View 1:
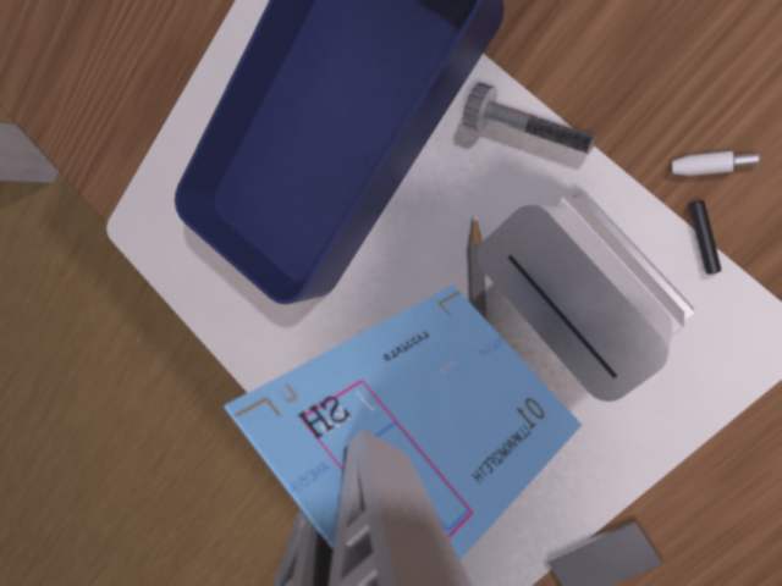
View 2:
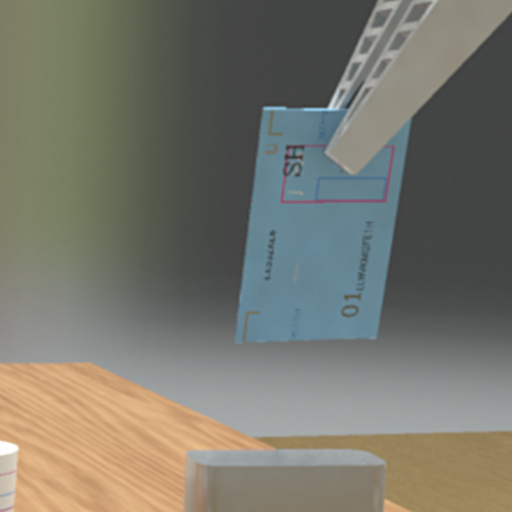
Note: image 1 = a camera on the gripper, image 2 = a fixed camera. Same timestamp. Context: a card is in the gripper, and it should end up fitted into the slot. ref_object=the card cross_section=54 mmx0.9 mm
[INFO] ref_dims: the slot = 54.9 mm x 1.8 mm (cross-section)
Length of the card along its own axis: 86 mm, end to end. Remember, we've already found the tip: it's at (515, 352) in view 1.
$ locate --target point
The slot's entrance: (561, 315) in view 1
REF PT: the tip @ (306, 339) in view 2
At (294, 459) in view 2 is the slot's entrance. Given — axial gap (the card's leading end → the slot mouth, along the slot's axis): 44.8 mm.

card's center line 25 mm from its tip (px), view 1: (469, 387)
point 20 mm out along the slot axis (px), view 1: (550, 324)
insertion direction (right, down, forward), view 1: [0.42, -0.12, 0.90]
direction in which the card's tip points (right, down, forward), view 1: [0.61, -0.30, 0.73]
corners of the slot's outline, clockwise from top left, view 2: (222, 459), (363, 459), (365, 459), (224, 460)
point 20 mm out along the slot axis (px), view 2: (297, 405)
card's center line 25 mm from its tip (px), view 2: (315, 275)
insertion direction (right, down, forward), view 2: [-0.04, 1.00, 0.07]
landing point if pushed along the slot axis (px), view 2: (300, 463)
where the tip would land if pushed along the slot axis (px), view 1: (545, 328)
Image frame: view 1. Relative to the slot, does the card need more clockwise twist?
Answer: Yes.
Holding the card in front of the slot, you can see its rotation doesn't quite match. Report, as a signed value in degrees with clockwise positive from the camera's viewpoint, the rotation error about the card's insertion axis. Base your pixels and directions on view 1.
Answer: -3 degrees
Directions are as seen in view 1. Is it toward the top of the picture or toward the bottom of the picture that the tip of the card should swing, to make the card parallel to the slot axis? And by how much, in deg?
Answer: down, 12°
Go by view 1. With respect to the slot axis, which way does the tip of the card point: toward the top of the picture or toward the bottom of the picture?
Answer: up
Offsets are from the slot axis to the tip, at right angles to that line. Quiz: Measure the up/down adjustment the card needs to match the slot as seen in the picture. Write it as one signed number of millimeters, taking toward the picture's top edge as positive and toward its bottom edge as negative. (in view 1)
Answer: +5 mm
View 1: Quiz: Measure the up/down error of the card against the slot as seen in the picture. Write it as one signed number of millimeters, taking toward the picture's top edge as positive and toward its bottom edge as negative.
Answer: -5 mm
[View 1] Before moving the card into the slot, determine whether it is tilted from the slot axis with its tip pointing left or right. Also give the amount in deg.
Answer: right, 14°
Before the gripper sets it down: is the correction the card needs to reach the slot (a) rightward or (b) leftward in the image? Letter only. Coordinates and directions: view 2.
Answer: b
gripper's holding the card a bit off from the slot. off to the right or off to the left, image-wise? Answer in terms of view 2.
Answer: to the right
